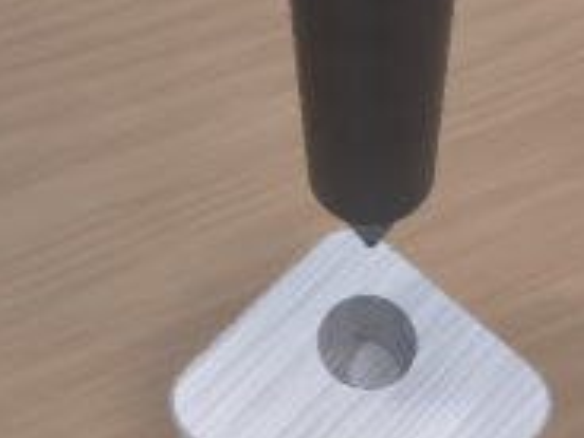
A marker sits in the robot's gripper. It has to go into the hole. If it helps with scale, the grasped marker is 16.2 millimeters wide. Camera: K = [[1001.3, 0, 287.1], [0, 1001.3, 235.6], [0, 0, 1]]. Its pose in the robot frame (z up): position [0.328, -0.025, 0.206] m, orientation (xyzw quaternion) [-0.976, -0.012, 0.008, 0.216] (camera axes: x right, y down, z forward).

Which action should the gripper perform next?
Swing the marker's rear end 3.9° right, pivoting on its lower end. Move the marker 2.1 mm right and 1.1 mm towards the camera. Then slide it straight in.

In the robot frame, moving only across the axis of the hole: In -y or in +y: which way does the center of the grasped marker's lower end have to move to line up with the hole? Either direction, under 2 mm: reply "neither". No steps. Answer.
neither

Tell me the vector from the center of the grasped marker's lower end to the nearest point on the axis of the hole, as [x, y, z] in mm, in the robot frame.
[1.9, -1.4, 0.0]

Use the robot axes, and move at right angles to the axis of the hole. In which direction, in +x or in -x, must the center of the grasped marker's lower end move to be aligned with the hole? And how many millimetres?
1.9 mm +x

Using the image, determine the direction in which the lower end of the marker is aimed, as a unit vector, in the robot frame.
[0.06, -0.03, -1.00]

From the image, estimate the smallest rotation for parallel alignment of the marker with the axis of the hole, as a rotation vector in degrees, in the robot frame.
[2, 4, 0]

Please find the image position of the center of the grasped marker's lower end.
(370, 243)

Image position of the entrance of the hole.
(367, 341)

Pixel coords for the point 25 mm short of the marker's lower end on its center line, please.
(371, 152)

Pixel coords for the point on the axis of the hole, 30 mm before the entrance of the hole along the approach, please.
(379, 277)

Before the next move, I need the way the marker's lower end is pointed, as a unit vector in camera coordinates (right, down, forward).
[0.07, 0.45, 0.89]

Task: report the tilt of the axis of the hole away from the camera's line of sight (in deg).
19.3

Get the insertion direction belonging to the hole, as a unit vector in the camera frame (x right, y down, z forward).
[0.01, 0.42, 0.91]

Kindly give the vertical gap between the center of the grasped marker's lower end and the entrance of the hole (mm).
39.5

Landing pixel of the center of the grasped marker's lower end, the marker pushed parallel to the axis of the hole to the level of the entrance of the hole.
(356, 333)

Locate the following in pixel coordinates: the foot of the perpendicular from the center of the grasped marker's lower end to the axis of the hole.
(383, 252)
